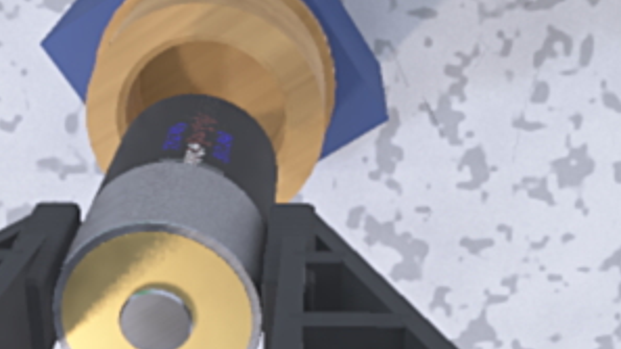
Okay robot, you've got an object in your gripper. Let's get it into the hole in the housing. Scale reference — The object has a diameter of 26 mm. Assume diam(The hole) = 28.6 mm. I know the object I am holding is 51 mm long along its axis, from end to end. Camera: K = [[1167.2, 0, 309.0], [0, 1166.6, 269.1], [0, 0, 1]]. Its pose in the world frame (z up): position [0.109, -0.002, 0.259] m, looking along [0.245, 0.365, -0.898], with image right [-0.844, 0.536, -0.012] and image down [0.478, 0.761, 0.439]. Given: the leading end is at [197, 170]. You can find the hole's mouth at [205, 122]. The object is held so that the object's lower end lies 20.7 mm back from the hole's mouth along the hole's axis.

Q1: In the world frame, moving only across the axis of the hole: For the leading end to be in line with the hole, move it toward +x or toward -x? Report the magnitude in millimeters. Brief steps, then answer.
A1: Move to the right ≈ -0.9 mm, along [-0.65, 0.76, 0.00]
Move away from the viewer ≈ -0.8 mm, along [0.76, 0.65, 0.00]
x: -0.9 × -0.65 + -0.8 × 0.76 = 0.0 mm
Final answer: 0.0 mm
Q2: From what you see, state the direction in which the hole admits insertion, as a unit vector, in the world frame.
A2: [0.00, 0.00, -1.00]
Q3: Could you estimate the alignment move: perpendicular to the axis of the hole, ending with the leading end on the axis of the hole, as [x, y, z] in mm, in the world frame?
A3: [0.0, -1.2, 0.0]
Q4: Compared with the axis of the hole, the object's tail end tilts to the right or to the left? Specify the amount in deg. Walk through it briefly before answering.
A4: Leading end at [197, 170]
50 mm back along its center line: [156, 319]
If it were straight, that would be at [157, 318]
The difference has a component of 0.8 px to the left
At about 8.22 px/mm, that's 0.8 / 8.22 = 0.1 mm
Its tail end leans asin(0.1 / 50) = 0° that way
Final answer: 0 degrees
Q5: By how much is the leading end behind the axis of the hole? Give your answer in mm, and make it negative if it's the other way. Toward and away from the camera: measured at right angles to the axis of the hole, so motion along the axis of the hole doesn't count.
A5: 0.8
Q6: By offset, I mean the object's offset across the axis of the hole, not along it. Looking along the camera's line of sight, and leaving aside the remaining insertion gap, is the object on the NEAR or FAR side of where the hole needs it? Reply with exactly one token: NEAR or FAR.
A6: FAR
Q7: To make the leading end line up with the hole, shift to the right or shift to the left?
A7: Left
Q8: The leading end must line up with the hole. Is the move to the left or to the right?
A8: Left
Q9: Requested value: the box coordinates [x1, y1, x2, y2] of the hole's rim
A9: [124, 43, 285, 196]
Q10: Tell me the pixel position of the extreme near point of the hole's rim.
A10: [225, 46]
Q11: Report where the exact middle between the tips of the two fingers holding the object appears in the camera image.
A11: [177, 238]
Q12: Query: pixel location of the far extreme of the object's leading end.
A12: [178, 240]
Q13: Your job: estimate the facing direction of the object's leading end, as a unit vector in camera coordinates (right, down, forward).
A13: [0.01, -0.44, 0.90]
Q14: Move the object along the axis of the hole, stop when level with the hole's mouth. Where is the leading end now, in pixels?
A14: [209, 128]
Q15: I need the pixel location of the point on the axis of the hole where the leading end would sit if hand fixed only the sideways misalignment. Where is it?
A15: [193, 164]
